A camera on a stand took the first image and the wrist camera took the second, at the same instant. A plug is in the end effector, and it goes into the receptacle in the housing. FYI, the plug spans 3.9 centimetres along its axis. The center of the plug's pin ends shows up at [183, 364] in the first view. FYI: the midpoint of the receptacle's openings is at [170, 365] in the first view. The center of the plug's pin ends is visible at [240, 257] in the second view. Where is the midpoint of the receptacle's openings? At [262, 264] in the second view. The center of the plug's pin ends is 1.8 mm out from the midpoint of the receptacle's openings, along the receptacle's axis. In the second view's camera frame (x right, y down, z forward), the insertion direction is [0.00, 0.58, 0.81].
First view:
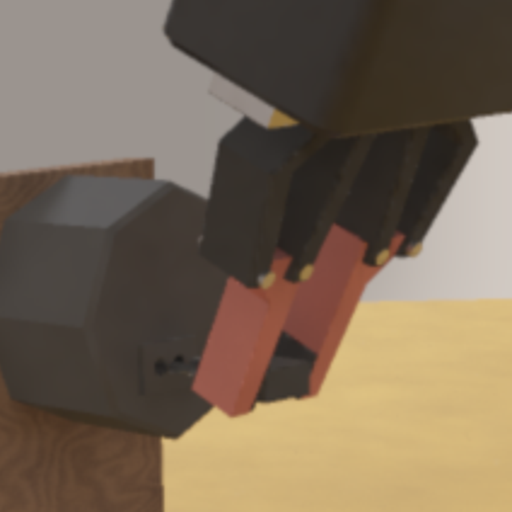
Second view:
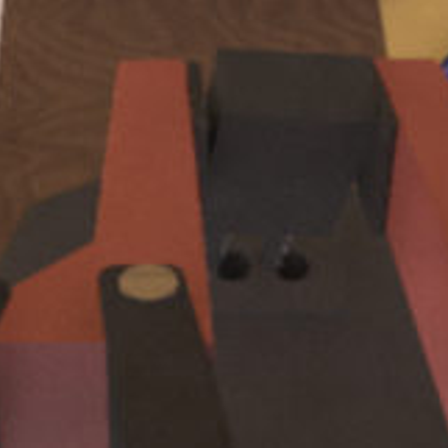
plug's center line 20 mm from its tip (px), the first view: [235, 373]
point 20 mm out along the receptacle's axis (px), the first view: [227, 373]
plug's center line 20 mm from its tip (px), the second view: [267, 178]
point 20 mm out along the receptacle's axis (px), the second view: [277, 186]
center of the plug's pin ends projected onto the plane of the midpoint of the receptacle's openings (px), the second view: [239, 264]
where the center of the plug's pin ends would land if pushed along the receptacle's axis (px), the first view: [178, 364]
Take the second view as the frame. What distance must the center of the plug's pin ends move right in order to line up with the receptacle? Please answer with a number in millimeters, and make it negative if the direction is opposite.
3.1
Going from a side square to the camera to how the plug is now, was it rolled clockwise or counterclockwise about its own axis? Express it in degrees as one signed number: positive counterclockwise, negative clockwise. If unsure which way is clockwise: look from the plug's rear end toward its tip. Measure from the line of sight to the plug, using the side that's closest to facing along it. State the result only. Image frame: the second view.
20
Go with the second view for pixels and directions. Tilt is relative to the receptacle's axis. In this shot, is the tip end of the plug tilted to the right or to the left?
It's tilted to the left.
